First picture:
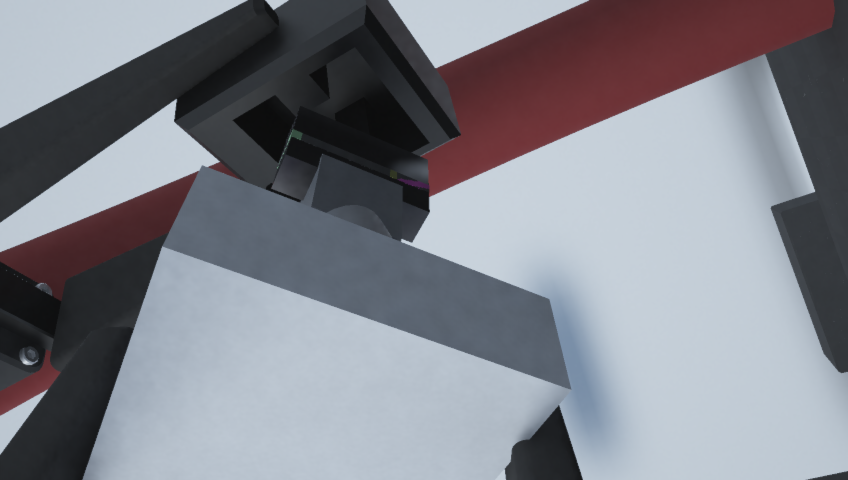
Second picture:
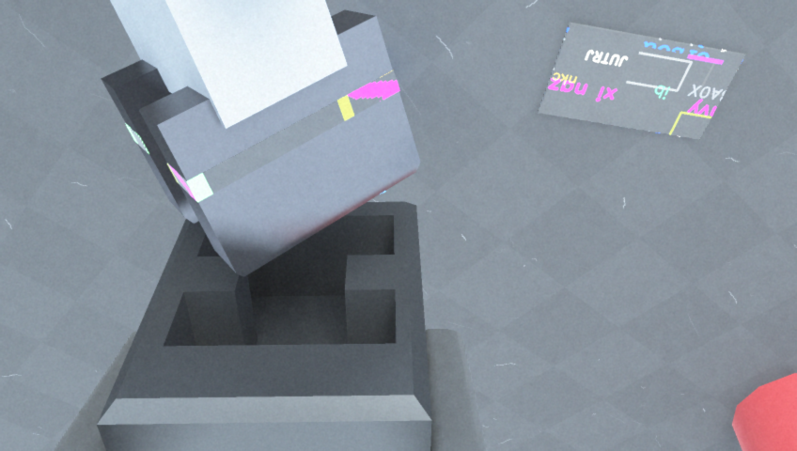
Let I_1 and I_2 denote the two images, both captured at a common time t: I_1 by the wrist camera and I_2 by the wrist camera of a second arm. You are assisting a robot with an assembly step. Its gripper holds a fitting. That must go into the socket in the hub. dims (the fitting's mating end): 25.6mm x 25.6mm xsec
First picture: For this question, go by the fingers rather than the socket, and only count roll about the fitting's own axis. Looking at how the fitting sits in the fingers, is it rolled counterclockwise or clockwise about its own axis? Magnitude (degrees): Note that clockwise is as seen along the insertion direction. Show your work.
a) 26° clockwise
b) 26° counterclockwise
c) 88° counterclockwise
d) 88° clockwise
Across its tip, its midline runs from [280, 160] to [396, 206]
Square in the fingers, that would run from [277, 184] to [402, 182]
So it's rolled about 26° clockwise
Final answer: a

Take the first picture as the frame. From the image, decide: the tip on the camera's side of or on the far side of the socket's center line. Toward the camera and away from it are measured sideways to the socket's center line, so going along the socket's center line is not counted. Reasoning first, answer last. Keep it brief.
The first picture: tip at [340, 183], socket at [335, 132]
The second picture: tip at [290, 190], socket at [292, 272]
Let g be the gap along the axis, d the offset away from the first picture's camera, and s the offset to the right in the first picture
s ≈ -0.1 mm
In the first picture it looks 10.0 mm out along the axis: 0.64 g + 0.76 d = 10.0
In the second picture it looks 10.6 mm out along the axis: 0.79 g - 0.4 d + 0.47 s = 10.6
Solving: g = 14.1 mm, d = 1.3 mm
Final answer: far side

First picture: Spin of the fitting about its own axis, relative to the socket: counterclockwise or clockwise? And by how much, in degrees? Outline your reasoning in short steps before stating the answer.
Across its tip, its midline runs from [280, 160] to [396, 206]
Matched to the socket, that would run from [303, 135] to [373, 228]
So it's rolled about 34° counterclockwise
Final answer: counterclockwise, 34°

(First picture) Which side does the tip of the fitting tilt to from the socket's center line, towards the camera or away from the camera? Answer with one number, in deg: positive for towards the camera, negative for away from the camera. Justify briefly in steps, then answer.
If it were straight, the fitting would be seen about 44° from end-on
It's seen about 31° from end-on
Its rear end leans 44 - 31 = 13° towards the camera, so its tip points away from the camera
Final answer: -13

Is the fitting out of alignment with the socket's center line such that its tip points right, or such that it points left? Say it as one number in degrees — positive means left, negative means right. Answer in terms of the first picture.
-8

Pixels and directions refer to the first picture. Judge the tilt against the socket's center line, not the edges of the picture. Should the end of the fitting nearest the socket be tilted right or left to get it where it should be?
left
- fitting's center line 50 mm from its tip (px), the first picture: [310, 367]
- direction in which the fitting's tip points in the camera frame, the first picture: [-0.01, -0.57, 0.82]
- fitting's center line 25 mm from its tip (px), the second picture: [209, 4]
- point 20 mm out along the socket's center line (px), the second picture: [279, 148]
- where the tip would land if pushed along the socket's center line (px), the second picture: [299, 275]
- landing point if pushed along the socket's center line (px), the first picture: [335, 136]
